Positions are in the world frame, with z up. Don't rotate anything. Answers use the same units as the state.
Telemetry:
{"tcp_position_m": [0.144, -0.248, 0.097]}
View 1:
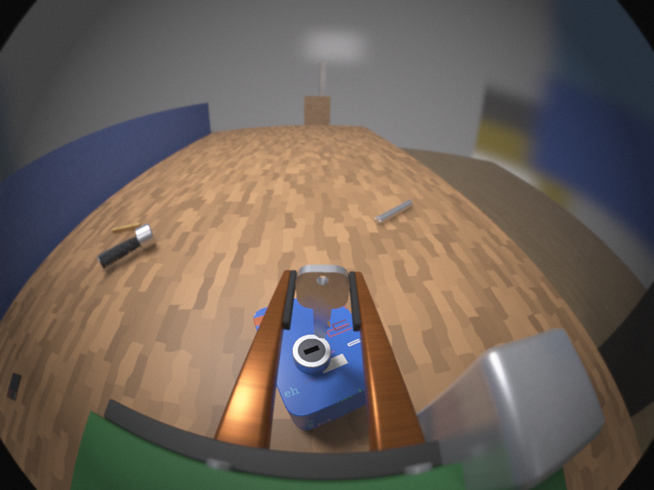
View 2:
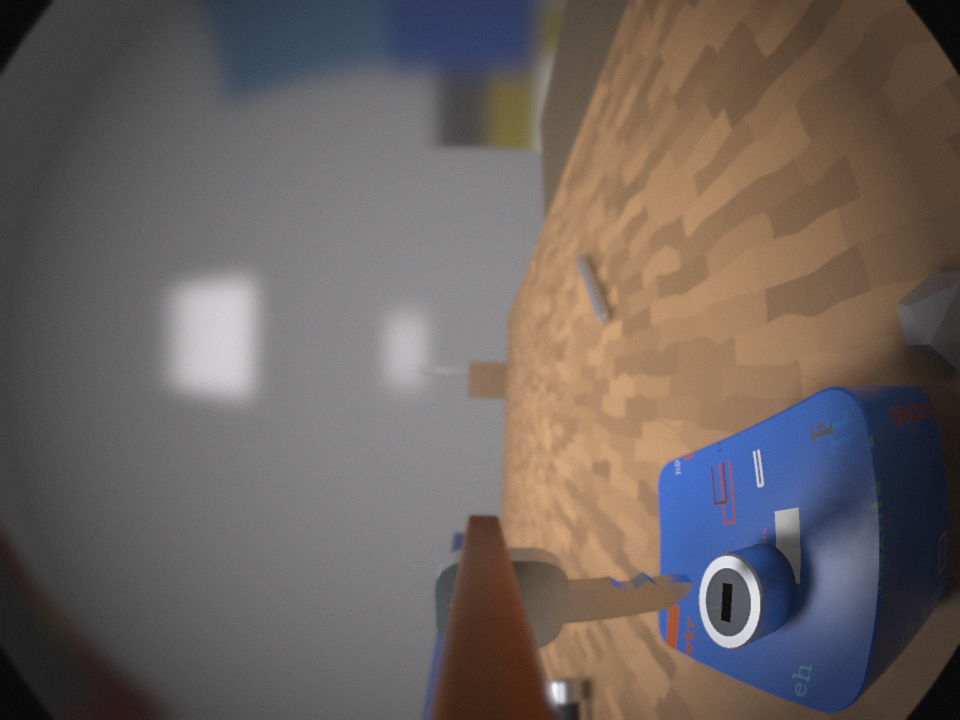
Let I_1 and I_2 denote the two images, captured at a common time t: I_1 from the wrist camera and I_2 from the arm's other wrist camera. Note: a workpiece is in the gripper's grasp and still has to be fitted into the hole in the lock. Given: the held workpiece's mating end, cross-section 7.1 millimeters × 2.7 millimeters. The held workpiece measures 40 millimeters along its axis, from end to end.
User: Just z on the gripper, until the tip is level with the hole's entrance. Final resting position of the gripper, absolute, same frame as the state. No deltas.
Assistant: [0.144, -0.248, 0.088]
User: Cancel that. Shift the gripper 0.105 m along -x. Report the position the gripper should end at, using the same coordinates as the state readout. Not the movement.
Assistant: [0.039, -0.248, 0.097]
